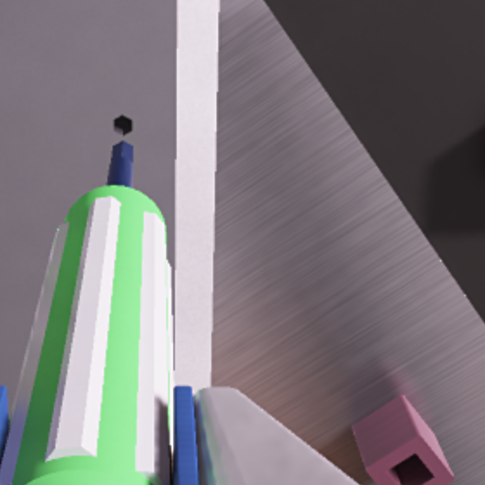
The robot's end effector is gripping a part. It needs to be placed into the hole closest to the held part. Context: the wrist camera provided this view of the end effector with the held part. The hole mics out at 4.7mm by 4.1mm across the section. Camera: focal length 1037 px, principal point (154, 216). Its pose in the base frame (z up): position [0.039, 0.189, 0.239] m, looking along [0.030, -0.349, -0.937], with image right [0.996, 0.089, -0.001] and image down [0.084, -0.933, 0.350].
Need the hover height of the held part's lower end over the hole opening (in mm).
29.0 mm
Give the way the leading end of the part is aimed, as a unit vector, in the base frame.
[0.00, 0.00, -1.00]
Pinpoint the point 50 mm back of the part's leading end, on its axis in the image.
(112, 258)
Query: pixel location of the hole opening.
(122, 125)
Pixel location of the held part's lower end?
(123, 151)
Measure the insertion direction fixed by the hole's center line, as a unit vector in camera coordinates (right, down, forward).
[0.00, -0.35, 0.94]
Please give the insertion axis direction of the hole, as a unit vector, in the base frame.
[0.00, 0.00, -1.00]
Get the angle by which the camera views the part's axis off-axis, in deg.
17.0 degrees
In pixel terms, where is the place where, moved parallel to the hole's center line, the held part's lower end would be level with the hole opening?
(127, 110)
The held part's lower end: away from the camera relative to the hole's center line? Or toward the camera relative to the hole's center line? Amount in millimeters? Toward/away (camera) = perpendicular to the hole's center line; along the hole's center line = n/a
toward, 3.3 mm
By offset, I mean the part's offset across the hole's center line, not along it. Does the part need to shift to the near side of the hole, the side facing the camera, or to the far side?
far
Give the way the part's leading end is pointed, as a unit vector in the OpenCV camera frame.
[0.00, -0.35, 0.94]
